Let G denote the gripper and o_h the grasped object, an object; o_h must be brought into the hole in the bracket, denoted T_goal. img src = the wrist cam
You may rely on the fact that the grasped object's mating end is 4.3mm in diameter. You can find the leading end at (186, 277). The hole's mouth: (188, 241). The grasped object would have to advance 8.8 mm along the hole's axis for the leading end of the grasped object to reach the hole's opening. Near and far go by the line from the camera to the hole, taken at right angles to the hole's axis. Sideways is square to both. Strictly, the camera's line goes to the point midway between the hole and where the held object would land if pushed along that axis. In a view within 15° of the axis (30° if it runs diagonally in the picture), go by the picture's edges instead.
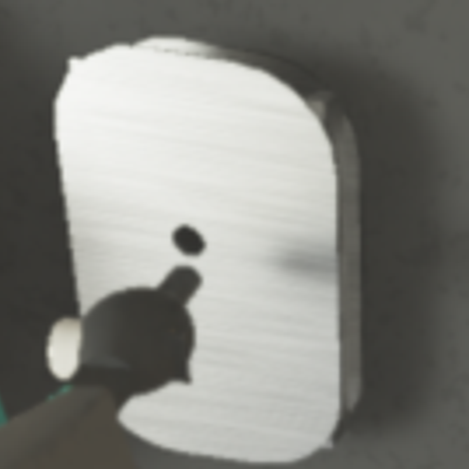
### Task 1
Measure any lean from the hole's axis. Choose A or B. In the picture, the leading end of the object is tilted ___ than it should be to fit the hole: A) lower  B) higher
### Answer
B
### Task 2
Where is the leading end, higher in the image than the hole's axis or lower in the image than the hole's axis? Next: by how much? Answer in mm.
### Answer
lower, 3.9 mm
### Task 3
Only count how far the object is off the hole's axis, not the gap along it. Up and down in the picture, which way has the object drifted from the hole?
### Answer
Down
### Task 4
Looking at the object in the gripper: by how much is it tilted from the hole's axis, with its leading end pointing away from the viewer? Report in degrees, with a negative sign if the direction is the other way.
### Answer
1.2
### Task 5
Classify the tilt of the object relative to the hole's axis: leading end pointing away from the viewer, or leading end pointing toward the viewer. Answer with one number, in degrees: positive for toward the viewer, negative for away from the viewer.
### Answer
-1.2
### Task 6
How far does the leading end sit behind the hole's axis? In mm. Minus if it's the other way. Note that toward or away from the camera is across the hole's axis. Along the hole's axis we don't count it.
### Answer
-1.9
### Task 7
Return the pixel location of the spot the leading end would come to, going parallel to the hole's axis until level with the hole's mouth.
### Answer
(217, 258)
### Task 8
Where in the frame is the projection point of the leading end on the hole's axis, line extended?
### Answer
(156, 259)
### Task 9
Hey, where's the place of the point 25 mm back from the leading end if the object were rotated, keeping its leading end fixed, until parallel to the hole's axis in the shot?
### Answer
(79, 342)
